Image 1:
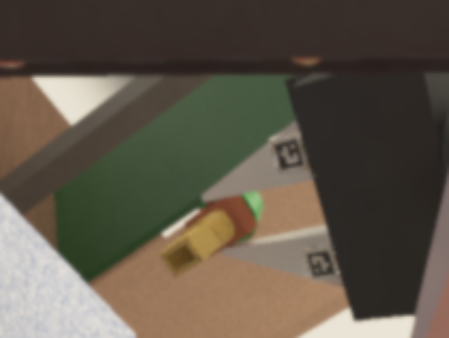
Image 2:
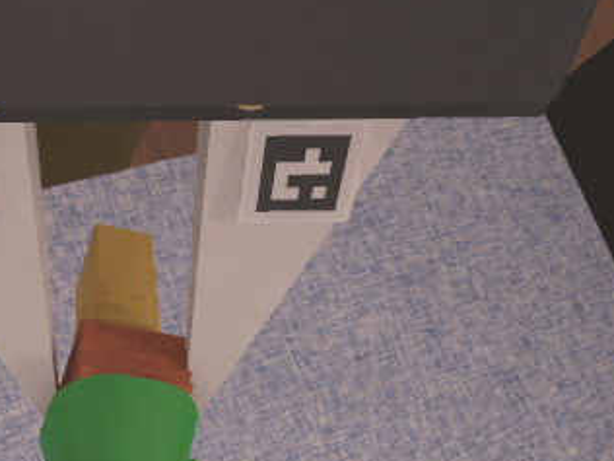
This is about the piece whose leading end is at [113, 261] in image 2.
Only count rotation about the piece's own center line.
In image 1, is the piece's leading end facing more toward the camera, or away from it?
toward
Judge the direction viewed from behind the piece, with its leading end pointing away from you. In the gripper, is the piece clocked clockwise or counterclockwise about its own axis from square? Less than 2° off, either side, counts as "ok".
clockwise
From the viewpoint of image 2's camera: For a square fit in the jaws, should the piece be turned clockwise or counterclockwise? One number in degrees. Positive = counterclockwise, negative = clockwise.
16
